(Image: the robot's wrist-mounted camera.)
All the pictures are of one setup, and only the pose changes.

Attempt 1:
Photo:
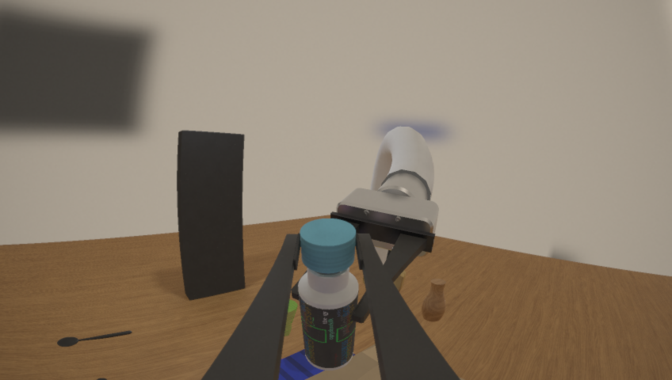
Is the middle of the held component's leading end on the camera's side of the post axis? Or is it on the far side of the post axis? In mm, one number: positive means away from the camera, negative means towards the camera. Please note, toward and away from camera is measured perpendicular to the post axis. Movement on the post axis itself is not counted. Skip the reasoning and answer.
0.0
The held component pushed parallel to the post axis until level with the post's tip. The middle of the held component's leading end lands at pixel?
[328, 264]

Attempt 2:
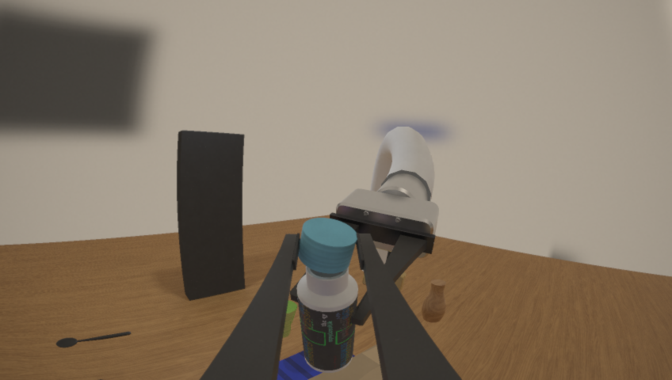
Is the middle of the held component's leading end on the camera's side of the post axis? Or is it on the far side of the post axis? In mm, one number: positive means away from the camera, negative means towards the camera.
2.4
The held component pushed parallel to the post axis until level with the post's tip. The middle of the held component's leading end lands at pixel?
[324, 264]

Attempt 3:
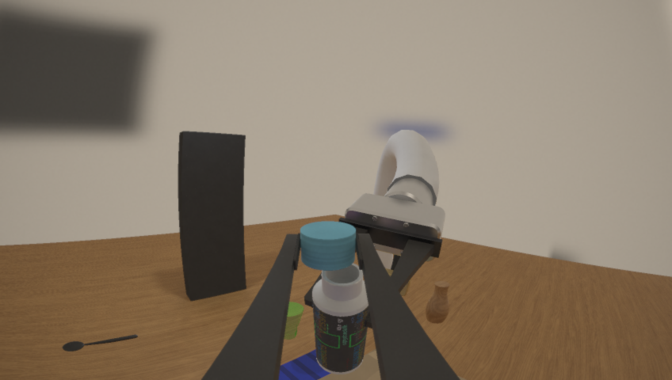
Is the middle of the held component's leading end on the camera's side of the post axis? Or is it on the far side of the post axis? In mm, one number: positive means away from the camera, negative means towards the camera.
-2.6
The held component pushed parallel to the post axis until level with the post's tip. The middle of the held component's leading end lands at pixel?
[328, 274]

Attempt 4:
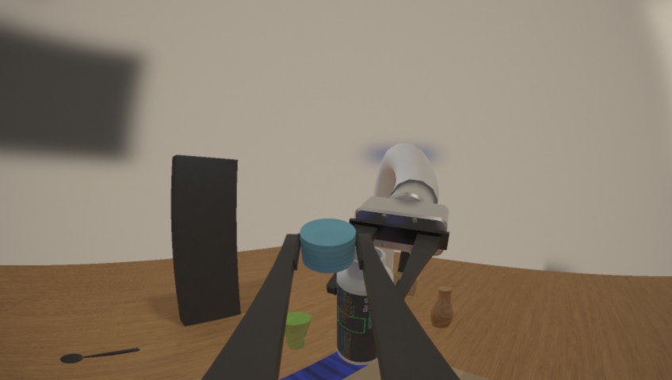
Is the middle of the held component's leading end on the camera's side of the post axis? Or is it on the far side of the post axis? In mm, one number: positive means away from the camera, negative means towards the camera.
-15.4
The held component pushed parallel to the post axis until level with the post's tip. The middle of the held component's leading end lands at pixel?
[328, 264]

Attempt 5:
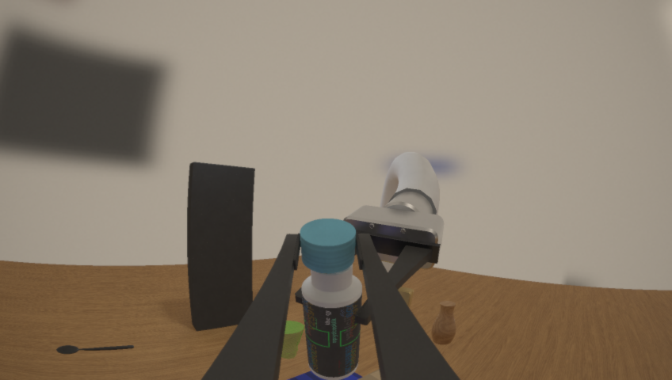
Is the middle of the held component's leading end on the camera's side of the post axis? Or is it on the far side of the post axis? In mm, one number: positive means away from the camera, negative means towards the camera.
-2.3
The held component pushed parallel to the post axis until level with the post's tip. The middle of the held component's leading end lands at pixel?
[328, 265]

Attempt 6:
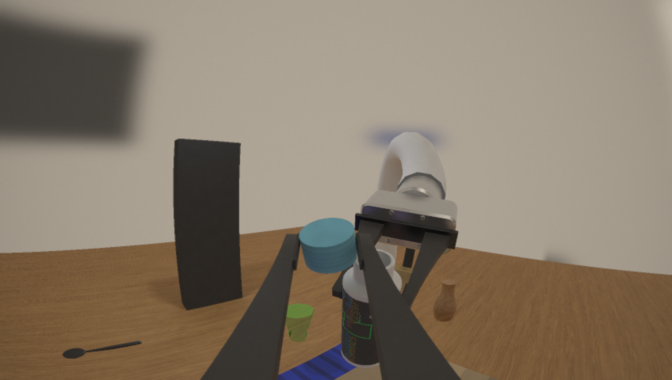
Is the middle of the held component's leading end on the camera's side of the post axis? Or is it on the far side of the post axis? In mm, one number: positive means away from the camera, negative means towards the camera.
-6.3
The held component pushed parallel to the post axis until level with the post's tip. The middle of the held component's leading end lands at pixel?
[330, 262]

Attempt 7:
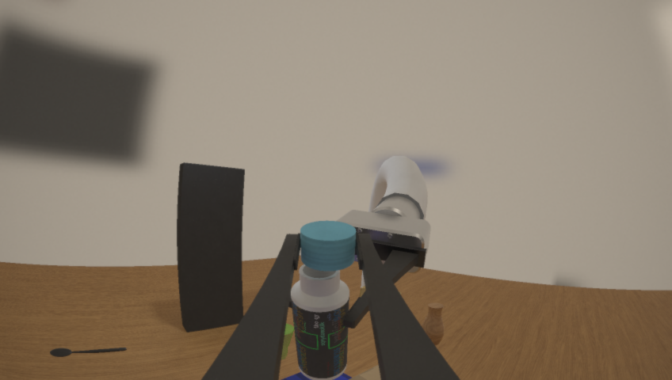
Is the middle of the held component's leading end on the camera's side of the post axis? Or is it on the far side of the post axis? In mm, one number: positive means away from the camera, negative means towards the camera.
-8.5
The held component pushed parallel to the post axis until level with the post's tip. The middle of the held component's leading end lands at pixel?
[327, 275]

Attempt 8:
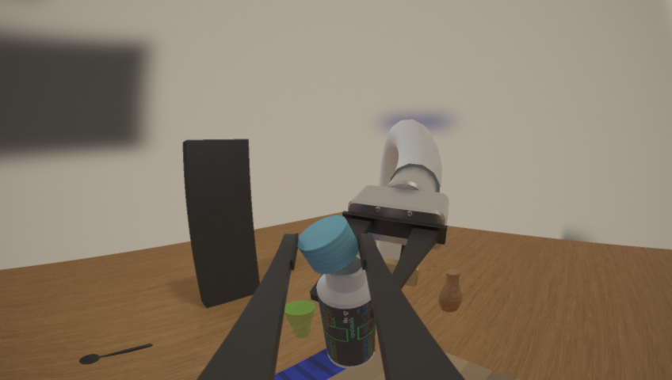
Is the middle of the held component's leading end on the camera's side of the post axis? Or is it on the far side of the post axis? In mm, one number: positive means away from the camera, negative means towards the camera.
-1.4
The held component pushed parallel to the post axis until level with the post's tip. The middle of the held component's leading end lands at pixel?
[336, 266]
